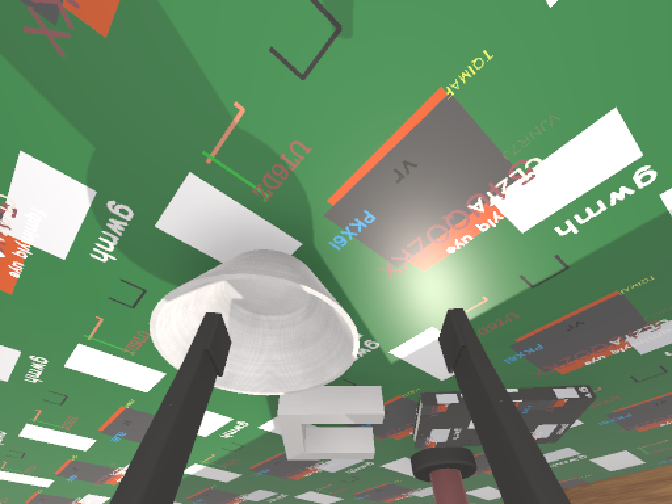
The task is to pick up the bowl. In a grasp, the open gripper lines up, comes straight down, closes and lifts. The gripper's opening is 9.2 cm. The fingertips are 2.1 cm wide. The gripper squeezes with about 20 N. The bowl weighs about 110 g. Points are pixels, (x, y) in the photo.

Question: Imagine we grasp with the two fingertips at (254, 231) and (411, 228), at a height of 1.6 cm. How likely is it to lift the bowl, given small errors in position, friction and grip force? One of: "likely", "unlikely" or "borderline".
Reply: unlikely
